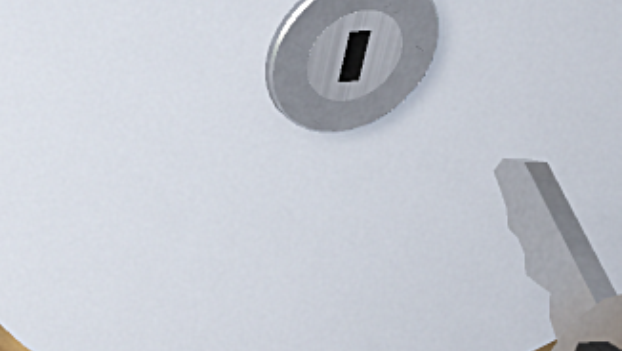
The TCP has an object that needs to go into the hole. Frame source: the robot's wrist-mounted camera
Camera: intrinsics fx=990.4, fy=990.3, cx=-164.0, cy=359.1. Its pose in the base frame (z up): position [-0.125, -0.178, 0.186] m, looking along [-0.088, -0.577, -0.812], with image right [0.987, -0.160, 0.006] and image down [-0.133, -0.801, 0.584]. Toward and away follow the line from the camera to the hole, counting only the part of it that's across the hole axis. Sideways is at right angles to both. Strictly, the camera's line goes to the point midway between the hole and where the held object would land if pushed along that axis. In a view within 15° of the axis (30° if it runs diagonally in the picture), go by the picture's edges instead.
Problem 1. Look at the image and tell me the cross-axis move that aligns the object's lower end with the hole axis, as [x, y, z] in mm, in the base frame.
[-2.9, 1.3, 0.0]
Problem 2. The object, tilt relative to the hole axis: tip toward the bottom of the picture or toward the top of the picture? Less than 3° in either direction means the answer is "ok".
Up
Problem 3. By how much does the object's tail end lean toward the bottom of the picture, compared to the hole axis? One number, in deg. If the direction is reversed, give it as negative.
17.7
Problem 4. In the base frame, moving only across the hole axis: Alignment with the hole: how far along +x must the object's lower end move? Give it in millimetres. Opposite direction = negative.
-2.9
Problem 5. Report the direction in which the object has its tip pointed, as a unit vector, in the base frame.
[0.10, 0.32, -0.94]
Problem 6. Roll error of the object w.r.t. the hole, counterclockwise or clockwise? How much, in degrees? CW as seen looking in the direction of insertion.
3.3° clockwise
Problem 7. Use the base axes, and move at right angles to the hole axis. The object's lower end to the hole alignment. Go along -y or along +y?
+y
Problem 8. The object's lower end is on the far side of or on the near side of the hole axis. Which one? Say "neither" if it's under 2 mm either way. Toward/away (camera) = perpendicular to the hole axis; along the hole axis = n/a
Far side
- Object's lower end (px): (509,164)
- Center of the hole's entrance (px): (354,56)
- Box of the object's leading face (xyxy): [493, 158, 525, 171]
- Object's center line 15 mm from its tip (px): (560,269)
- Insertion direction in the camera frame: [-0.01, -0.58, 0.81]
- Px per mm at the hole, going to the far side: 6.3
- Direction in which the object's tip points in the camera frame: [0.04, -0.82, 0.57]
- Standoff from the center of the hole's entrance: 33.1 mm
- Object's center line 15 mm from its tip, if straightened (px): (594,229)
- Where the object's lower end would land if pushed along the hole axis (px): (374,62)
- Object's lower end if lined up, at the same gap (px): (484,157)
